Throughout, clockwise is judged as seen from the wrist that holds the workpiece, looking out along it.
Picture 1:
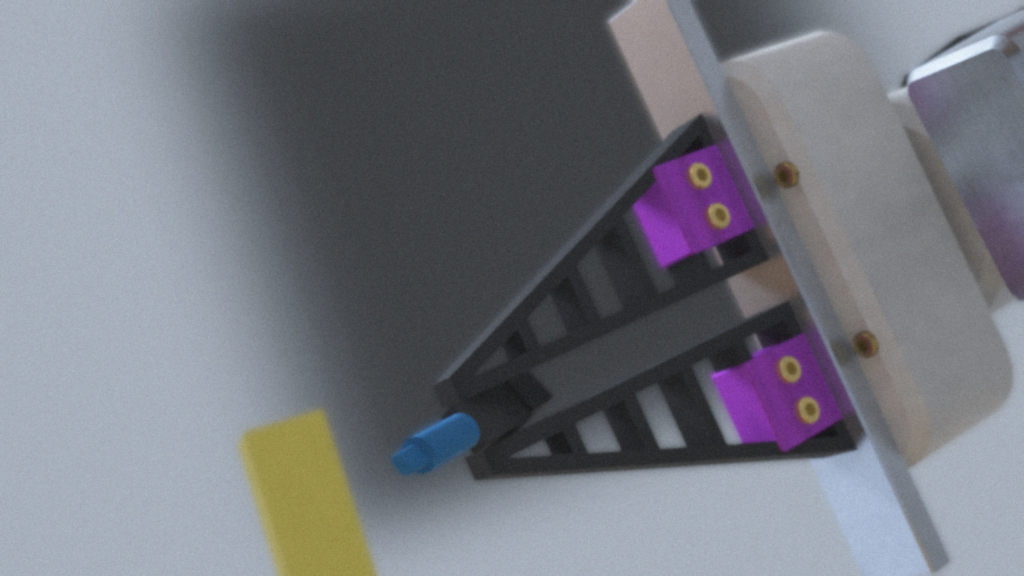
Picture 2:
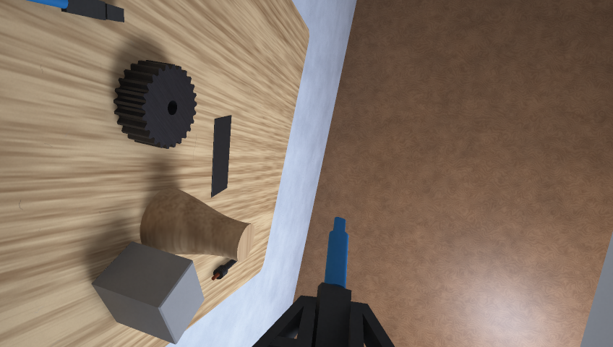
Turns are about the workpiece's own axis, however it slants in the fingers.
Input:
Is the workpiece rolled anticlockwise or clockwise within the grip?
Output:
clockwise
